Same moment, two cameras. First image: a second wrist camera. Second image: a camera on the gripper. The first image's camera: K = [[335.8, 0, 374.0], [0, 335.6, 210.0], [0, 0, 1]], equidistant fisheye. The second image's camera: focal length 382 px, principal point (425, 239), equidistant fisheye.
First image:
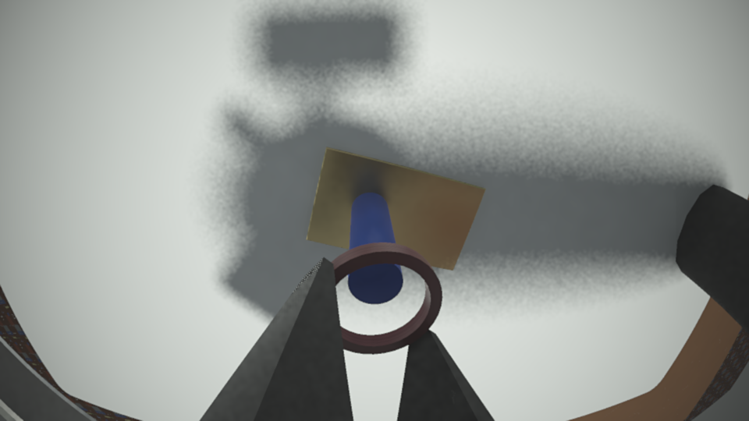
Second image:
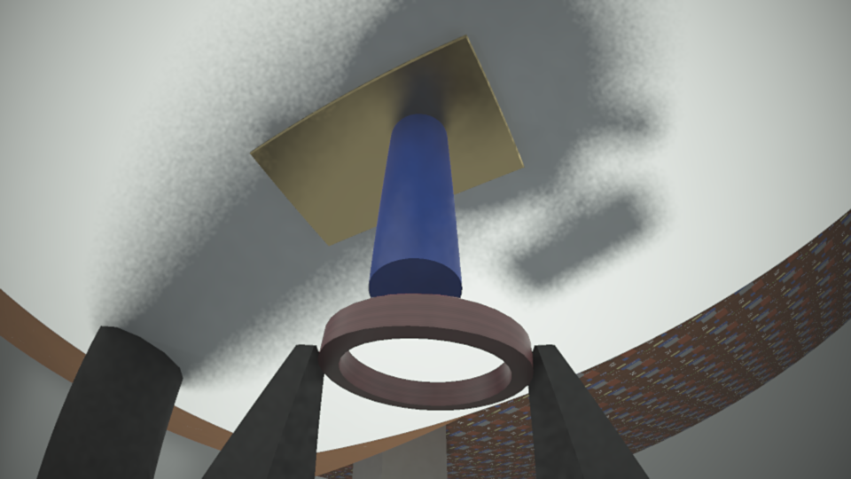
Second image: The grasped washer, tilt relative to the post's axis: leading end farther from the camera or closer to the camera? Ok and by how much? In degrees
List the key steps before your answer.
Leading end at (426, 351)
10 mm back along its center line: (422, 408)
If it were straight, that would be at (426, 406)
The difference has a component of 2.2 px farther from the camera
At about 2.48 px/mm, that's 2.2 / 2.48 = 0.9 mm
Its back end leans asin(0.9 / 10) = 5° that way, so its leading end points closer to the camera
So: closer, 5°
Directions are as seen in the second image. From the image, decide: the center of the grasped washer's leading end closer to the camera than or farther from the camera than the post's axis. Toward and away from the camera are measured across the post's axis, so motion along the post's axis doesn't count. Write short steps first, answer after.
The second image: leading end at (426, 351), post at (415, 291)
The first image: leading end at (376, 297), post at (375, 282)
Let g be the gap along the axis, d the offset away from the second image's camera, and s the offset to the right in the second image
s ≈ 2.0 mm
In the second image it looks 9.9 mm out along the axis: 0.76 g + 0.64 d - 0.01 s = 9.9
In the first image it looks 4.1 mm out along the axis: 0.57 g - 0.57 d - 0.59 s = 4.1
Solving: g = 11.3 mm, d = 2.1 mm
So: farther
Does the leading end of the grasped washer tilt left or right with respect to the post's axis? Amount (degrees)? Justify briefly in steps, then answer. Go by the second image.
Leading end at (426, 351)
10 mm back along its center line: (422, 408)
If it were straight, that would be at (426, 406)
The difference has a component of 4.5 px left
At about 6.61 px/mm, that's 4.5 / 6.61 = 0.7 mm
Its back end leans asin(0.7 / 10) = 4° that way, so its leading end points right
So: right, 4°
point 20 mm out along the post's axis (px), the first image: (379, 326)
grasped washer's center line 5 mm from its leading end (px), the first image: (379, 308)
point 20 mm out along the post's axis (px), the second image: (413, 393)
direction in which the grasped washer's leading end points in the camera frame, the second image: [0.07, -0.73, 0.68]
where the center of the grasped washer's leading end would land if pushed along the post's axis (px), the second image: (426, 298)
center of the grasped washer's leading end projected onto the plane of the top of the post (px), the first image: (375, 275)
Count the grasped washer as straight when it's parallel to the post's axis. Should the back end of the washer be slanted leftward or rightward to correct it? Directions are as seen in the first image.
It should be slanted leftward.
